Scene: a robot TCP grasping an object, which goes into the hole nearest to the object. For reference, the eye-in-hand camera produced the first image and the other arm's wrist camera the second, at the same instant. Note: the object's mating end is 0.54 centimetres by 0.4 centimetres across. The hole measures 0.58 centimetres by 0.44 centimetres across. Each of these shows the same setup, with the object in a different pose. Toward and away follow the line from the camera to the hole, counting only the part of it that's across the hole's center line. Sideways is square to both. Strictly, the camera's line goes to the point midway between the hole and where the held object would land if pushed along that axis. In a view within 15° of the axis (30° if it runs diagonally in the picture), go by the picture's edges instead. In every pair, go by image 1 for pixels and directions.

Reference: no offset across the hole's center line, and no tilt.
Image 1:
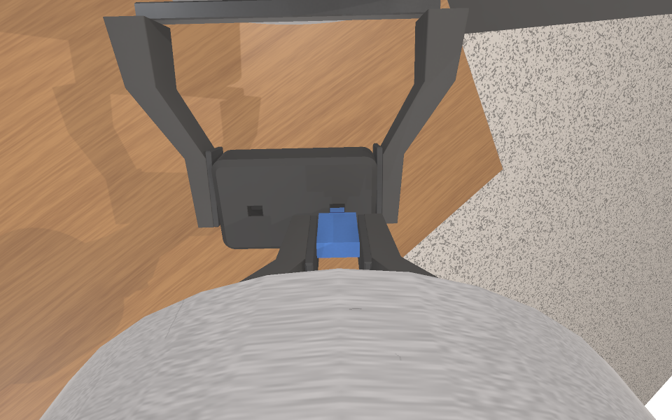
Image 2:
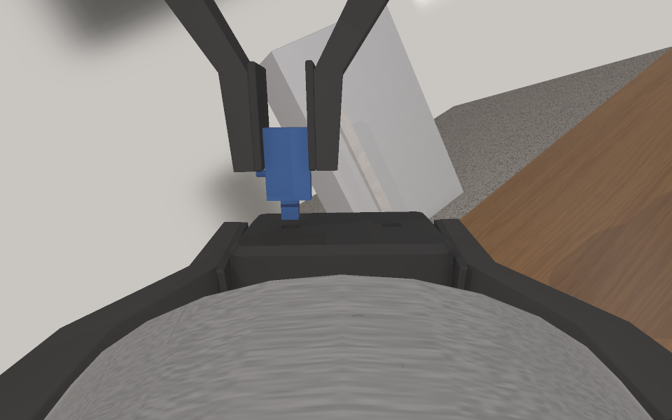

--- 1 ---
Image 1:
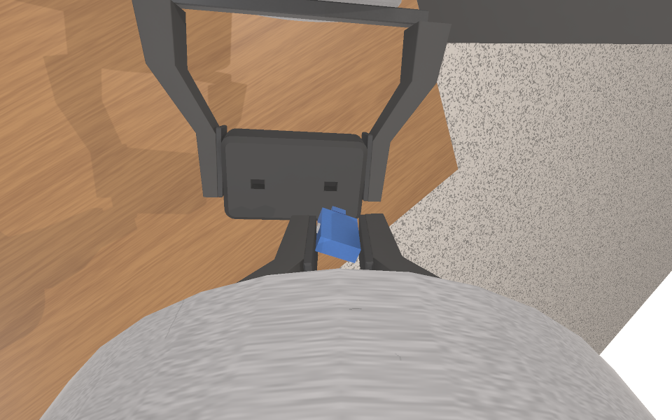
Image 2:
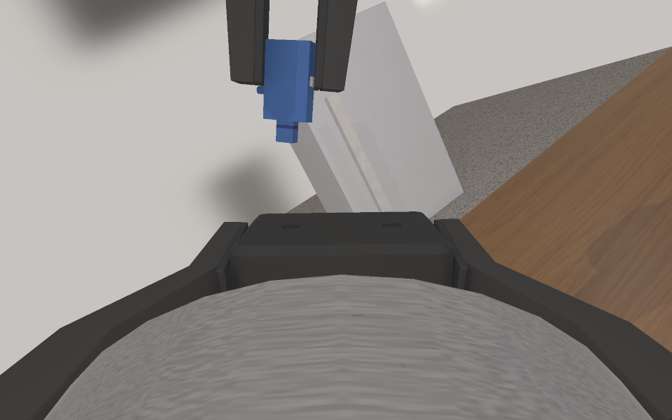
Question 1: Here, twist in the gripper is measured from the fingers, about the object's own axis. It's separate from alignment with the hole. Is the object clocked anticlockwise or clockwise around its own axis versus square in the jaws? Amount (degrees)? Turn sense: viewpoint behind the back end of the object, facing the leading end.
Clockwise, 21°
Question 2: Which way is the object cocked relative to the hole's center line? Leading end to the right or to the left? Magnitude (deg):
Right, 5°
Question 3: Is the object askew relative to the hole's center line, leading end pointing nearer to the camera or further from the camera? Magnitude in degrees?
Further, 2°
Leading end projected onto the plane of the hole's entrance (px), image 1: (331, 186)

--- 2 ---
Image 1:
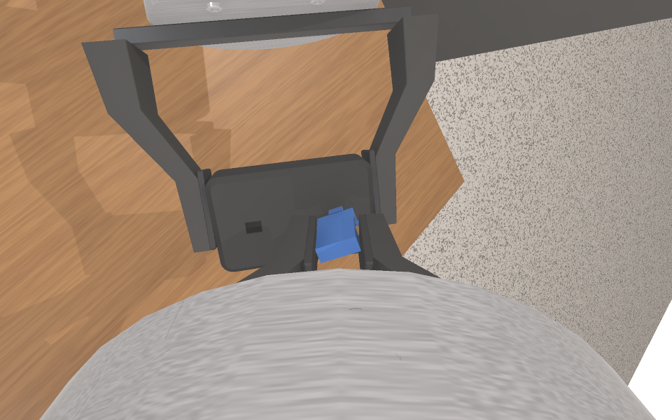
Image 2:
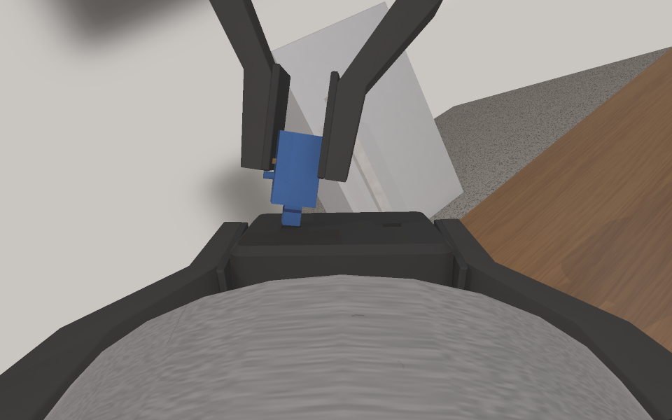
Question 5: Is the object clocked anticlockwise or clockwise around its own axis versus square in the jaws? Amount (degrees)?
Anticlockwise, 18°
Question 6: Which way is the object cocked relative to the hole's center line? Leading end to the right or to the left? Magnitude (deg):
Right, 10°
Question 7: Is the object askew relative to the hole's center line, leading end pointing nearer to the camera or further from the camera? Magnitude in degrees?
Nearer, 2°
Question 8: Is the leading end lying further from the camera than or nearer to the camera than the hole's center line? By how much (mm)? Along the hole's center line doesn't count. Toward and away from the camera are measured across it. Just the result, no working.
Nearer, 1.8 mm
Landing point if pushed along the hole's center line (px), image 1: (336, 211)

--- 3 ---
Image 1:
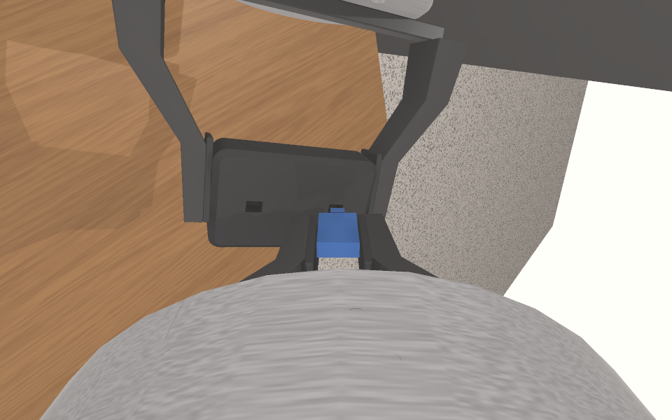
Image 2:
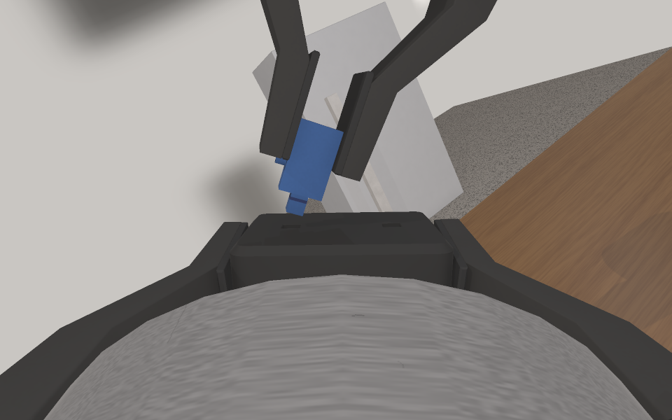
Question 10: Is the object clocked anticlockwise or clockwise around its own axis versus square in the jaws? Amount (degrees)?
Clockwise, 2°
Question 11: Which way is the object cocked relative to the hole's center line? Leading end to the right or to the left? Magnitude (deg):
Right, 14°
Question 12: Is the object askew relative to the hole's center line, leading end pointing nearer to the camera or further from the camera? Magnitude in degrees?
Further, 12°
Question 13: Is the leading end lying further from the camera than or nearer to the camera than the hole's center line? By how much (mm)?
Nearer, 1.8 mm
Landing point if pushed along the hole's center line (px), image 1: (333, 206)
